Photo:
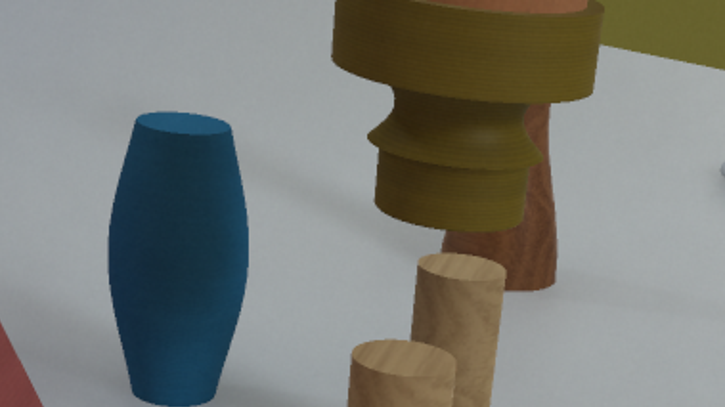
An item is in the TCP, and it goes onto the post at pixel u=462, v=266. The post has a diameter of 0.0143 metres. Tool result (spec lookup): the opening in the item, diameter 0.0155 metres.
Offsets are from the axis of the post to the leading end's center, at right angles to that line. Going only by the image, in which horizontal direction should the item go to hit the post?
Rightward
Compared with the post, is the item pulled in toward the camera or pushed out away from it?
Pulled in
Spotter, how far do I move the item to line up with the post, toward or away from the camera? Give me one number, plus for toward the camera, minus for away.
-18 mm
